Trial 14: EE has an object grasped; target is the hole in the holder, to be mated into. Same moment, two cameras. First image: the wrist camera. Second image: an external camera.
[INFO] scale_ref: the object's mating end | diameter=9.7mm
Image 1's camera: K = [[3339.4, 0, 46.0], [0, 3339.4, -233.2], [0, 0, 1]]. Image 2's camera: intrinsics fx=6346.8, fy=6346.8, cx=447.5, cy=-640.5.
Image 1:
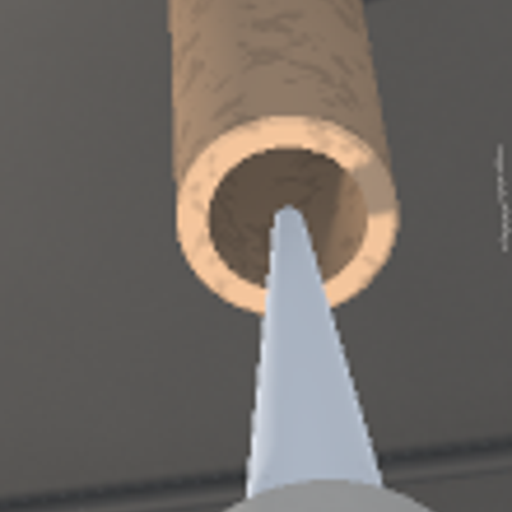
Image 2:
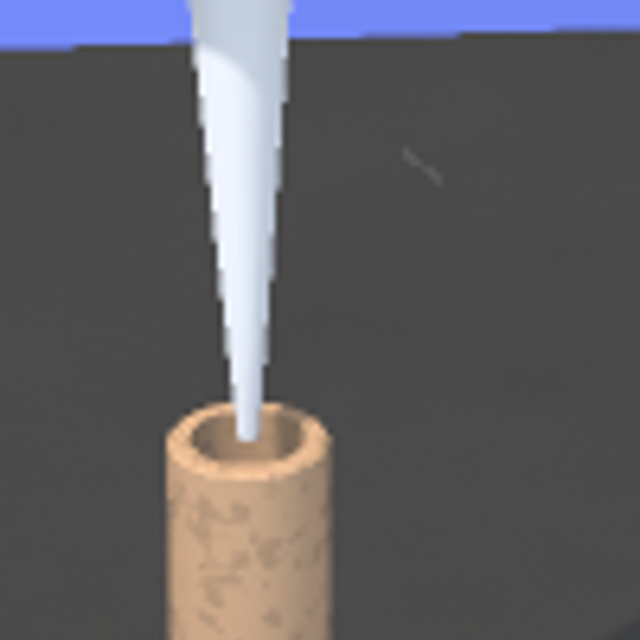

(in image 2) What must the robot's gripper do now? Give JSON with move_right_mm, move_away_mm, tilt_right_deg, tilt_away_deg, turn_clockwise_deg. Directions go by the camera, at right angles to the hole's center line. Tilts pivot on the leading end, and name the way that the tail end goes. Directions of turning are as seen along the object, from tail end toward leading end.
{"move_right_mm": -0.1, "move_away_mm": 0.0, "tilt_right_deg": 0, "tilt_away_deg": 0, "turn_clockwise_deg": 0}
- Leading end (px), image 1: (288, 220)
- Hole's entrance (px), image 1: (287, 219)
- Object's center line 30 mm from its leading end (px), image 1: (310, 447)
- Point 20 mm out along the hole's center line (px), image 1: (302, 363)
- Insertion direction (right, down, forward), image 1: [0.02, -0.31, 0.95]
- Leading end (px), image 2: (248, 435)
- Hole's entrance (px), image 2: (247, 437)
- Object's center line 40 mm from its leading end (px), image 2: (240, 35)
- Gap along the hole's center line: 0.2 mm
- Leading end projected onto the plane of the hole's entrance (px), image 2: (248, 437)
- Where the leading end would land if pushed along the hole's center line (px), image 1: (288, 219)
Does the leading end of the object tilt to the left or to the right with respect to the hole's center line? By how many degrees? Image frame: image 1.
0°
